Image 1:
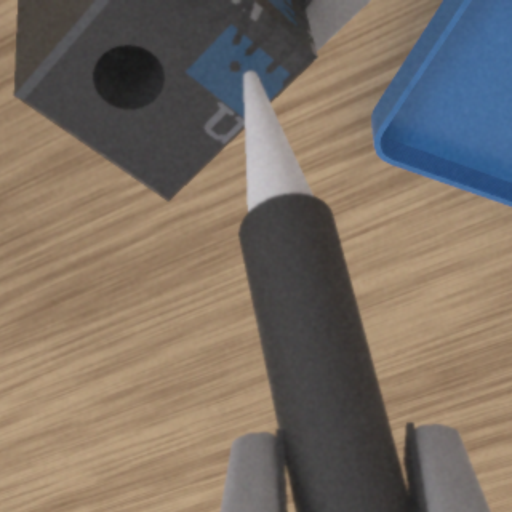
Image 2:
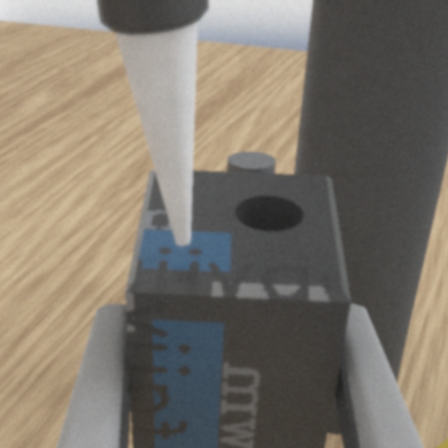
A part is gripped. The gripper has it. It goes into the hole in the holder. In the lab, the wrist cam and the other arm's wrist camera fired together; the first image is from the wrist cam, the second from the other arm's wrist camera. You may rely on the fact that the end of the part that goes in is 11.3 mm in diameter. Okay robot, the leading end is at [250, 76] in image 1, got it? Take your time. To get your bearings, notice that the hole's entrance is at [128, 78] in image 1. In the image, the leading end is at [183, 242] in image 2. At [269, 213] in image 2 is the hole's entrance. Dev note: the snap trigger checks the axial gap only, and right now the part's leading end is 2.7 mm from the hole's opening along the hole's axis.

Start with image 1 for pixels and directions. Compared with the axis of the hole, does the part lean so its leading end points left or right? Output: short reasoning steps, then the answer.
Leading end at [250, 76]
50 mm back along its center line: [304, 306]
If it were straight, that would be at [288, 277]
The difference has a component of 14.9 px right
At about 7.07 px/mm, that's 14.9 / 7.07 = 2.1 mm
Its rear end leans asin(2.1 / 50) = 2° that way, so its leading end points left
Answer: Left
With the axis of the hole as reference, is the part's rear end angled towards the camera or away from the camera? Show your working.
If it were straight, the part would be seen about 32° from end-on
It's seen about 40° from end-on
Its rear end leans 40 - 32 = 8° away from the camera, so its leading end points towards the camera
Answer: Away
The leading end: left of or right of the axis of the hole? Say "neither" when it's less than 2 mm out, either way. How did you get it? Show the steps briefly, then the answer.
Leading end at [250, 76], hole at [128, 78]
Gap along the axis ≈ 2.7 mm
Pushed straight in, it lands at [248, 67]
Its miss has a component of 120.0 px right
Scale that way ≈ 5.96 px/mm
Offset = 120.0 / 5.96 = 20.1 mm
Answer: Right
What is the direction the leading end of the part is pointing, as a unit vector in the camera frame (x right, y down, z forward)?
[-0.16, -0.85, 0.51]
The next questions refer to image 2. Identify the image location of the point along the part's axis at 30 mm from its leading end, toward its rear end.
[158, 49]
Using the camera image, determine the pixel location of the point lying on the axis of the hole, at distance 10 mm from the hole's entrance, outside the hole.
[273, 160]
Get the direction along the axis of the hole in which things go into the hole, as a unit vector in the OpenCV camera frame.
[-0.01, 0.76, 0.65]
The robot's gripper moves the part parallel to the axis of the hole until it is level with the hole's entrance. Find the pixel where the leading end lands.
[183, 256]
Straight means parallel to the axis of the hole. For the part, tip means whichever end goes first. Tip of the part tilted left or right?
Right
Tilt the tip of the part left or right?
Left
